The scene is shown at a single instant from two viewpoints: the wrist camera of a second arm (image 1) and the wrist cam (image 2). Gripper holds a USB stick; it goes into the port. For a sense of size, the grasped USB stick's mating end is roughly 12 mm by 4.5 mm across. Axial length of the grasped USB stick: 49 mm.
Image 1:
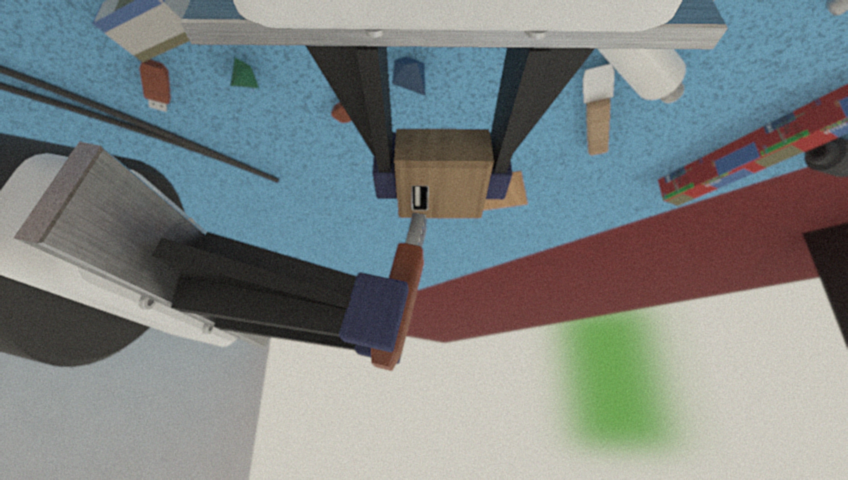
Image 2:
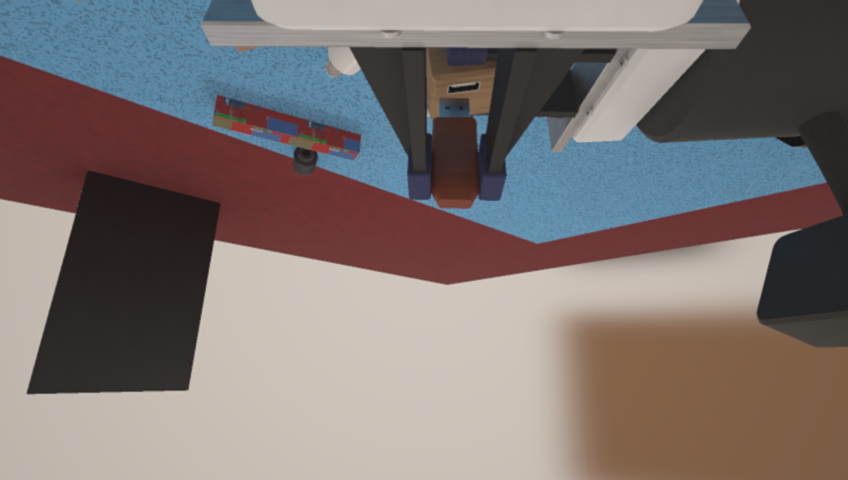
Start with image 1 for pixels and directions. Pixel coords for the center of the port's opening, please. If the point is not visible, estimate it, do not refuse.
[420, 198]
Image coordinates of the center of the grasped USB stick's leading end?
[420, 221]
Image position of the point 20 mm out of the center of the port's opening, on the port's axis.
[419, 248]
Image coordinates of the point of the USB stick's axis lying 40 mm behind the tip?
[389, 337]
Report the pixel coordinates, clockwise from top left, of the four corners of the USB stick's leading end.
[412, 211], [426, 214], [426, 230], [414, 227]
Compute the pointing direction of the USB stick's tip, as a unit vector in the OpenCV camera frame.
[0.22, -0.89, 0.39]
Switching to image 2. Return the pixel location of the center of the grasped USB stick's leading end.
[453, 101]
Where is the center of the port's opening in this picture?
[463, 87]
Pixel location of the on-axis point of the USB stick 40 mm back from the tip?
[454, 183]
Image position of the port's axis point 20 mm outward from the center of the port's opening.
[472, 131]
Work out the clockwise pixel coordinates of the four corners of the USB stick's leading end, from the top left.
[439, 97], [469, 97], [468, 106], [438, 106]
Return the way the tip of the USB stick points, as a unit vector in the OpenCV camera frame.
[0.03, -0.88, 0.48]
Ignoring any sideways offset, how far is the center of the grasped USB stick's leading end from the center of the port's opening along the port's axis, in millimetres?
5.9 mm
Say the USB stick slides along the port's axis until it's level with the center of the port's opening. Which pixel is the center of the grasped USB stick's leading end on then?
[451, 89]
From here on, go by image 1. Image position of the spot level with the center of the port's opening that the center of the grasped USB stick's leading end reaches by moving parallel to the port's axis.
[420, 207]
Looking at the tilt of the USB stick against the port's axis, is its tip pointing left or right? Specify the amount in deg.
right, 13 degrees
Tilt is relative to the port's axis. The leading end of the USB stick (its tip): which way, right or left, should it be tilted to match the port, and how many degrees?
Left, 13°
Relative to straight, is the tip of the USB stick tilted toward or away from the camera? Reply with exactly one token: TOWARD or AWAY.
TOWARD
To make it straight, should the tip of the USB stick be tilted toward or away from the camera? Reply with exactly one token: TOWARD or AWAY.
AWAY
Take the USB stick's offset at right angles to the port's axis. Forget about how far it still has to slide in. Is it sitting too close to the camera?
No
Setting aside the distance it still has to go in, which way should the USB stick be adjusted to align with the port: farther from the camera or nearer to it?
Nearer
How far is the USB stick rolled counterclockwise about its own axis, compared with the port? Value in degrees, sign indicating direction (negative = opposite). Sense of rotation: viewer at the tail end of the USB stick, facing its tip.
0
